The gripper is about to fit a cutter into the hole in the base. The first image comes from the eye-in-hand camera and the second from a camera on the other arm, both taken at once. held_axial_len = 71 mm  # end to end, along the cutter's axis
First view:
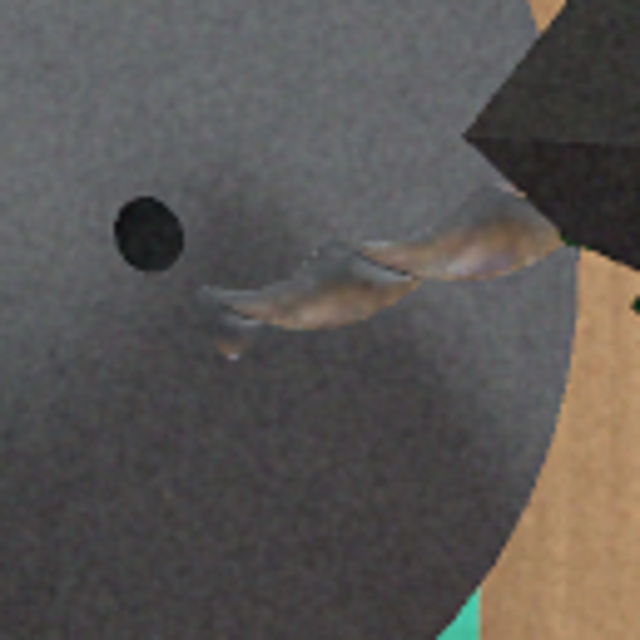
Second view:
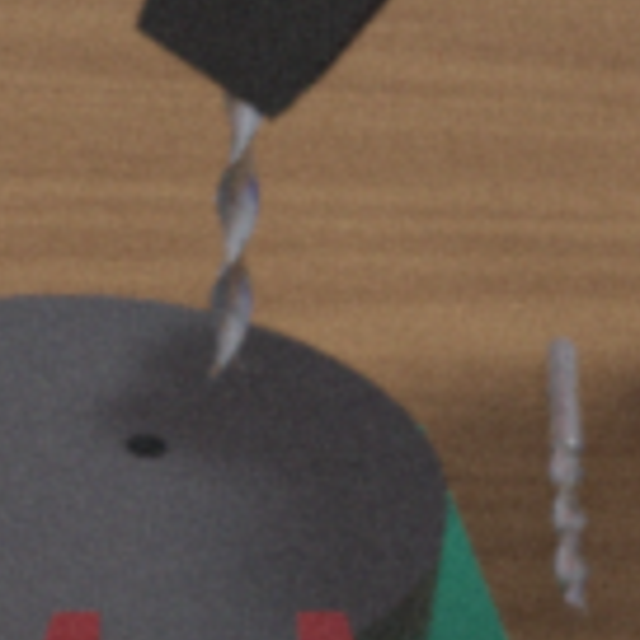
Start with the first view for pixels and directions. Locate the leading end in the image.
(218, 323)

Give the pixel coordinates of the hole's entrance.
(149, 235)

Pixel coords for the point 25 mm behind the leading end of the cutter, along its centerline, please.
(511, 223)

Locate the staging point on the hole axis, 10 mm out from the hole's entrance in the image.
(234, 196)

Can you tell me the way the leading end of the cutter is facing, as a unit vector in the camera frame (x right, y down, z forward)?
[-0.72, 0.31, 0.62]

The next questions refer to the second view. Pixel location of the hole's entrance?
(146, 446)

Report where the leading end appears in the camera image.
(226, 374)

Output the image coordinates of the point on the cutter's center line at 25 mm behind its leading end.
(239, 168)

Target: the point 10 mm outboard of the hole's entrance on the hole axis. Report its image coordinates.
(151, 372)

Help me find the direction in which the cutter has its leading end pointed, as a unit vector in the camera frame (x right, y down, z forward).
[-0.05, 0.91, 0.40]

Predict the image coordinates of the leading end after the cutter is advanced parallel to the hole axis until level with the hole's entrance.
(218, 450)

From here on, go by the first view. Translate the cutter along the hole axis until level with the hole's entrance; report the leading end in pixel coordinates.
(128, 358)

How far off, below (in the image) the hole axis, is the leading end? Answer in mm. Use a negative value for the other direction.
7

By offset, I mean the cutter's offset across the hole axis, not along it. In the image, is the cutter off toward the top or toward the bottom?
Bottom

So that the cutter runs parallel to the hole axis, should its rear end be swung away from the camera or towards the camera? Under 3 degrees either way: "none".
Towards

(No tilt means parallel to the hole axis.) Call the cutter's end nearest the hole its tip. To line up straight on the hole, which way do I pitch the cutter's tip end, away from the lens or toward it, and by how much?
Away from the lens, 5°

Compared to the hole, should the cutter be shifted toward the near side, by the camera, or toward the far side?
Toward the far side, 5 mm.

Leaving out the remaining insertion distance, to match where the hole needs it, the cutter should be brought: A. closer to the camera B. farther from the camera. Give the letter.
B
